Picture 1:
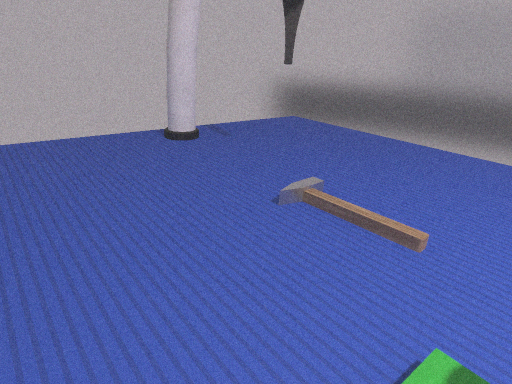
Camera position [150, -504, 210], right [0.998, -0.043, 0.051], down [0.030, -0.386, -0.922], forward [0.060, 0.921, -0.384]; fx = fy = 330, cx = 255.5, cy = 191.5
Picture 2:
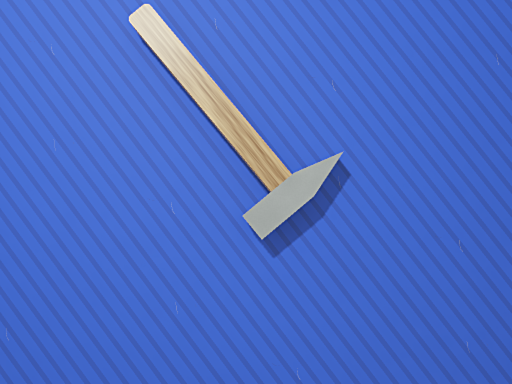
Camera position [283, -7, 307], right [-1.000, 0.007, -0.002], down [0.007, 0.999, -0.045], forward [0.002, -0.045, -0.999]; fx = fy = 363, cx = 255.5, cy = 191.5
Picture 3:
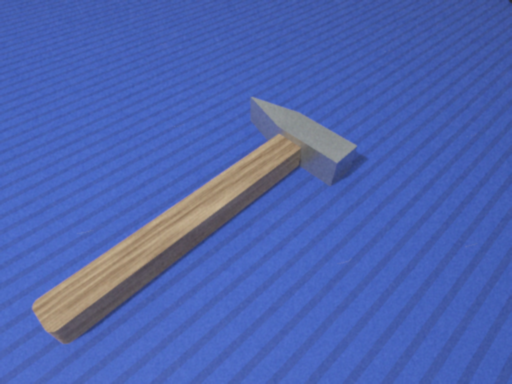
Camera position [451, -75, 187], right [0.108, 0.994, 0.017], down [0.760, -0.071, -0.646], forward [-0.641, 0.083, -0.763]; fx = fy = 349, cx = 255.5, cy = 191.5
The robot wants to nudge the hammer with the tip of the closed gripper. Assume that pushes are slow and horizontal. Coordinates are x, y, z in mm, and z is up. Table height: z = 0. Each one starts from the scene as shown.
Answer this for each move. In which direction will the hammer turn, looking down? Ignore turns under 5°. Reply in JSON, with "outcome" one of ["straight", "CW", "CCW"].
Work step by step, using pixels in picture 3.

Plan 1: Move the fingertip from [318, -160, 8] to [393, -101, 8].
Center of mass: [292, 149]
Path: [89, 225] to [185, 341]
Looking along the push, its line passes 139 mm right of the center of mass.
Pushing on the right turns it counterclockwise.
Answer: {"outcome": "CCW"}

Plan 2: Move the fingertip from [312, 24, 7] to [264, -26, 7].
Center of mass: [292, 149]
Path: [375, 197] to [290, 153]
The line of the push goes through the center of mass.
That leaves almost no lever to turn it.
Answer: {"outcome": "straight"}

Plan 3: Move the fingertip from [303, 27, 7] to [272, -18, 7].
Center of mass: [292, 149]
Path: [374, 186] to [302, 160]
Looking along the push, its line passes 2 mm left of the center of mass.
That leaves almost no lever to turn it.
Answer: {"outcome": "straight"}

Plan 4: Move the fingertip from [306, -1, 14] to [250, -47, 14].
Center of mass: [292, 149]
Path: [338, 186] to [259, 134]
Looking along the push, its line passes 8 mm left of the center of mass.
Pushing on the left turns it clockwise.
Answer: {"outcome": "CW"}

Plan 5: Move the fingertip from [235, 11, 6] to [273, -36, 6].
Center of mass: [292, 149]
Path: [328, 126] to [278, 163]
The line of the push goes through the center of mass.
That leaves almost no lever to turn it.
Answer: {"outcome": "straight"}

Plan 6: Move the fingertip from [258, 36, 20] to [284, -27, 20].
Center of mass: [292, 149]
Path: [371, 129] to [295, 159]
Looking along the push, its line passes 17 mm left of the center of mass.
Pushing on the left turns it clockwise.
Answer: {"outcome": "CW"}

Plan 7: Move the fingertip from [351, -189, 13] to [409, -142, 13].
Center of mass: [292, 149]
Path: [19, 275] to [87, 383]
Looking along the push, its line passes 182 mm right of the center of mass.
Pushing on the right turns it counterclockwise.
Answer: {"outcome": "CCW"}

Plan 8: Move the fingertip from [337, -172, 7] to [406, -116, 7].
Center of mass: [292, 149]
Path: [63, 255] to [152, 373]
Looking along the push, its line passes 160 mm right of the center of mass.
Pushing on the right turns it counterclockwise.
Answer: {"outcome": "CCW"}
